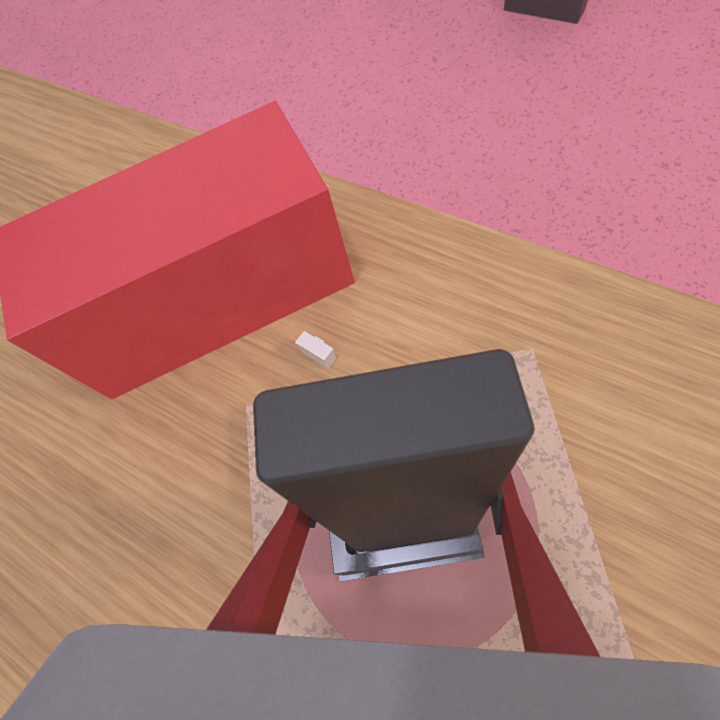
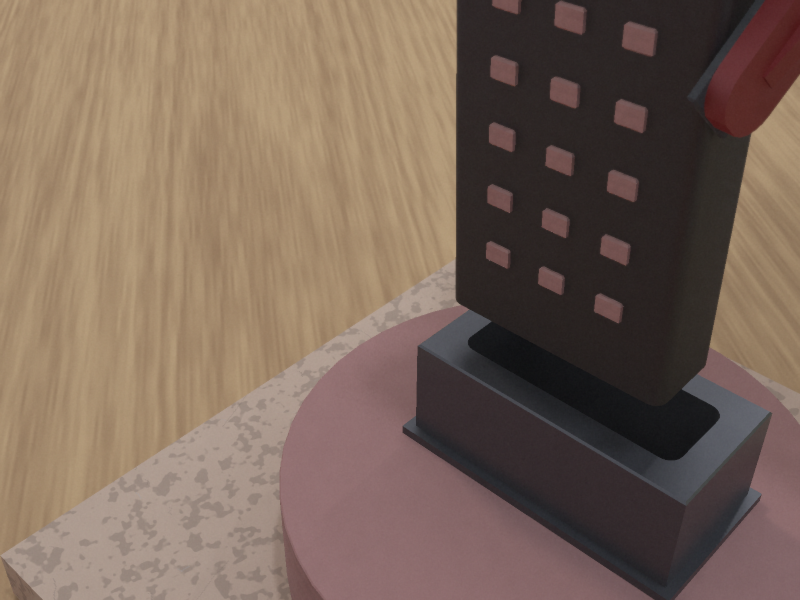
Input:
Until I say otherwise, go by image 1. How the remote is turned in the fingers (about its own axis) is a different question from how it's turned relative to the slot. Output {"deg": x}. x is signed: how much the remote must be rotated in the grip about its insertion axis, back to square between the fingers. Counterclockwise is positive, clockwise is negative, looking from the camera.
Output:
{"deg": -10.7}
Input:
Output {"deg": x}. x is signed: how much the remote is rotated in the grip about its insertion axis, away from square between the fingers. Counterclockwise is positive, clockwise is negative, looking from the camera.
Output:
{"deg": 10.7}
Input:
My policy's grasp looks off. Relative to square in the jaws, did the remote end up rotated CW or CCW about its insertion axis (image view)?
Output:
CCW
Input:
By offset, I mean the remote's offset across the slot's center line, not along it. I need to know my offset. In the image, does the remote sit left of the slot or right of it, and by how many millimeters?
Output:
Right of it, 5 mm
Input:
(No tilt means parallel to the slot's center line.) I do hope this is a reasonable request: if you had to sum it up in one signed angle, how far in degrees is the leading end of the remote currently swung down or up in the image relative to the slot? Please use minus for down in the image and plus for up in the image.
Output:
-1.6°
